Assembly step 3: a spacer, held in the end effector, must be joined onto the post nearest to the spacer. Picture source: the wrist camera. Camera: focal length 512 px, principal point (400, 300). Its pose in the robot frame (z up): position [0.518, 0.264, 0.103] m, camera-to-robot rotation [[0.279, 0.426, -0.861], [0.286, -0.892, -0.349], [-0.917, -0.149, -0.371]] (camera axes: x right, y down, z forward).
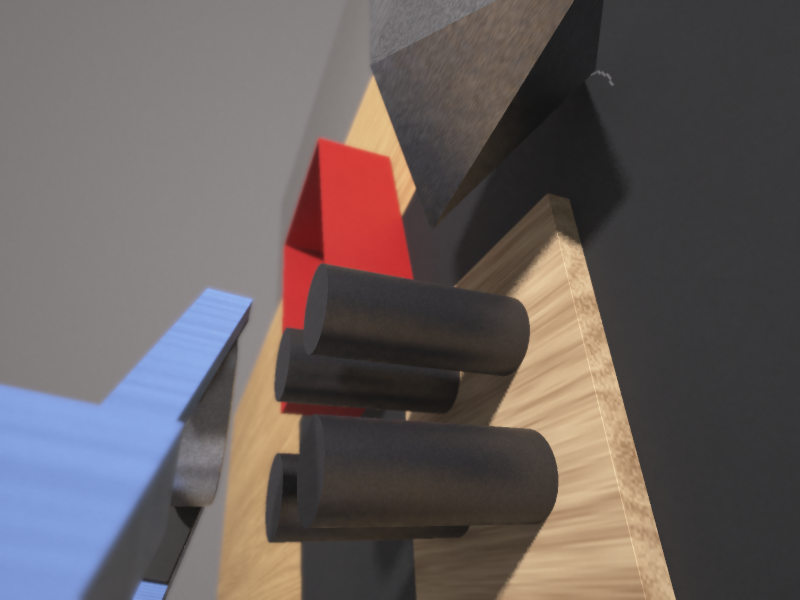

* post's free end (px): (309, 469)
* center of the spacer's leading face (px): (223, 410)
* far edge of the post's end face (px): (297, 466)
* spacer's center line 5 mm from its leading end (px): (198, 408)
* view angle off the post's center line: 76 degrees
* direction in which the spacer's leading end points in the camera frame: [0.92, 0.15, 0.37]
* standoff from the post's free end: 22.0 mm
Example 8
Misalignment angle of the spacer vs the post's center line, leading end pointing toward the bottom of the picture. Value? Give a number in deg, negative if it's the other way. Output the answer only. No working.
0
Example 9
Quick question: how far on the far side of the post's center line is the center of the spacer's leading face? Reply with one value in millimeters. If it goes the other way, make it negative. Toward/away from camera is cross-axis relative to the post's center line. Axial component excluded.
-8.4
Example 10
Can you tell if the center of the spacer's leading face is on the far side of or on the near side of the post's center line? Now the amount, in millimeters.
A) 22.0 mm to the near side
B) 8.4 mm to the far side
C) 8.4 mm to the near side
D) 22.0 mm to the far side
C
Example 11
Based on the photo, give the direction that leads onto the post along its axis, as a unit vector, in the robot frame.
[0.00, 0.00, -1.00]
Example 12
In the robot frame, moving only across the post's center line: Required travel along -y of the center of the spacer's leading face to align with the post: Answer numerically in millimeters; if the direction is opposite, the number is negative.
14.4
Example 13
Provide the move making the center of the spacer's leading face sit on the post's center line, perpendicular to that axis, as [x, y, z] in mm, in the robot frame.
[1.0, -14.4, 0.0]
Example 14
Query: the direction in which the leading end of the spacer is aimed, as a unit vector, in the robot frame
[0.00, 0.00, -1.00]
